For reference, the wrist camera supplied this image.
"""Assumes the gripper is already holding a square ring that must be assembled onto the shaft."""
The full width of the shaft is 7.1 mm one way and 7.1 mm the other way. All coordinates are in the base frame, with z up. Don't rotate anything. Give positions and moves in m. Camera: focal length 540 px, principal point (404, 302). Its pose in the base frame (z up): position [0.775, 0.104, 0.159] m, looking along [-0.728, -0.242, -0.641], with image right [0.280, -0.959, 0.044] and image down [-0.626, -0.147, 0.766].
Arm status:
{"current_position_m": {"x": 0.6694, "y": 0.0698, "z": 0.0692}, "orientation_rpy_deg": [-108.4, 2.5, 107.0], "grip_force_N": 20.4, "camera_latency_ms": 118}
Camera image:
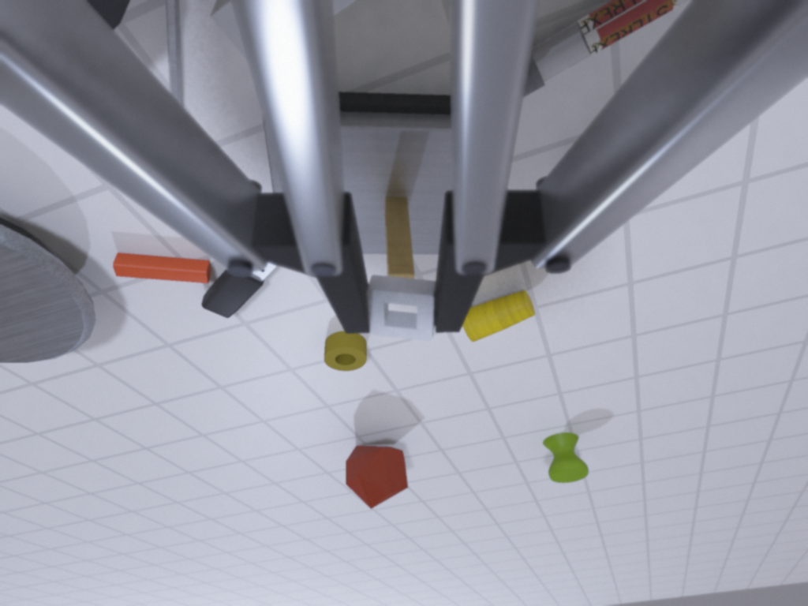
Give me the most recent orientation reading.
[-108.4, 2.5, 107.0]
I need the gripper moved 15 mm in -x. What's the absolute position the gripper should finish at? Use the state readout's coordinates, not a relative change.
{"x": 0.6544, "y": 0.0698, "z": 0.0692}
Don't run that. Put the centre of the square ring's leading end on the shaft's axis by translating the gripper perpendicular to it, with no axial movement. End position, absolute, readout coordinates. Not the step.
{"x": 0.6661, "y": 0.0691, "z": 0.0695}
